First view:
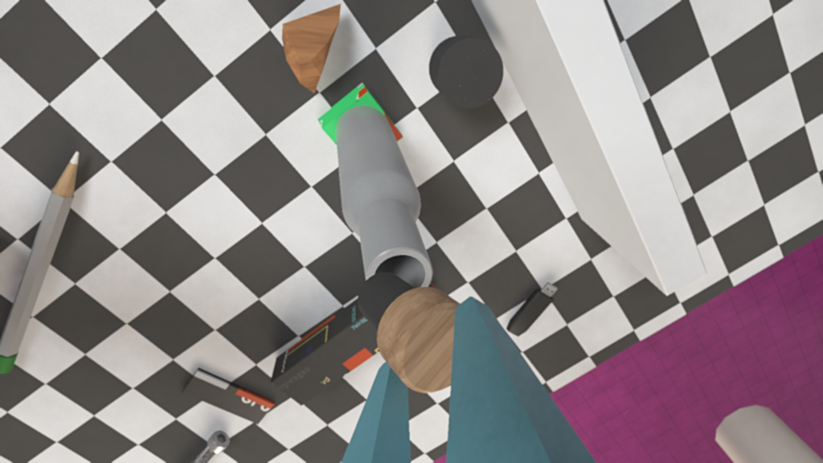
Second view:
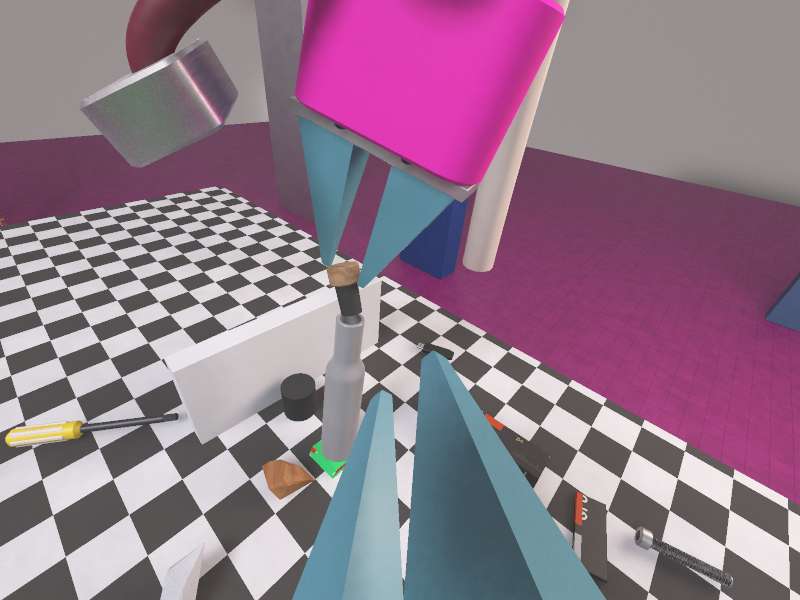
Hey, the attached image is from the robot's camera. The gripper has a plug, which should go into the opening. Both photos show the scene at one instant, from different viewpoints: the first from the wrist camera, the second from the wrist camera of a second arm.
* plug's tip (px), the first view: (381, 296)
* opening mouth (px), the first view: (399, 276)
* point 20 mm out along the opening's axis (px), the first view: (412, 326)
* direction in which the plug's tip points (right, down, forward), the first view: [-0.46, -0.24, 0.86]
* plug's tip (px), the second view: (351, 312)
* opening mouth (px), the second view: (350, 318)
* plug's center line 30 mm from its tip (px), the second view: (342, 264)
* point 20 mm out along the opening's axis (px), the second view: (353, 291)
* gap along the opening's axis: 8.2 mm
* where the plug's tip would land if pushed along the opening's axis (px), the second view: (350, 323)
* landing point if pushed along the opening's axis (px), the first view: (378, 277)
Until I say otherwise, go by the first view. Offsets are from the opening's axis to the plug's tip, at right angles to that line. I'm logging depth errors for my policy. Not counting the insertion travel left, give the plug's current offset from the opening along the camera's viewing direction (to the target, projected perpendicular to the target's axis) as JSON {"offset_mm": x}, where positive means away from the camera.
{"offset_mm": -1.4}
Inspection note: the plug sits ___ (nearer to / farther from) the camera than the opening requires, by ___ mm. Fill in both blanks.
Nearer to, 1.4 mm
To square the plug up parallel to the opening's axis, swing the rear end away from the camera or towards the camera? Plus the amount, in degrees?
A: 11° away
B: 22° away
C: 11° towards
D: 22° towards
A
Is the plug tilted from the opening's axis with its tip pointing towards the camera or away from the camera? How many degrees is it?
away, 11°
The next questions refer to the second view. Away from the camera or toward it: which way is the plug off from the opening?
toward
